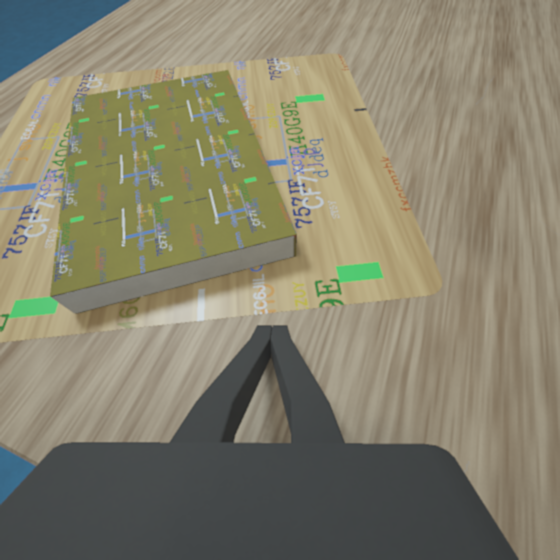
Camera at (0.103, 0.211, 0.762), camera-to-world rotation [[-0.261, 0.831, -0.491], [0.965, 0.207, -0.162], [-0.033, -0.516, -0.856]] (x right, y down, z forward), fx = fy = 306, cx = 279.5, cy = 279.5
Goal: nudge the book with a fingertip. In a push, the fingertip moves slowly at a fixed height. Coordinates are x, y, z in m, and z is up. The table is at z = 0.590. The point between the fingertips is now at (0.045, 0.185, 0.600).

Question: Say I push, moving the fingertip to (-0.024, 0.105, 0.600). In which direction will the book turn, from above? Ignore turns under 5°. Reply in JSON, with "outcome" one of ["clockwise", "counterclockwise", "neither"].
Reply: {"outcome": "neither"}
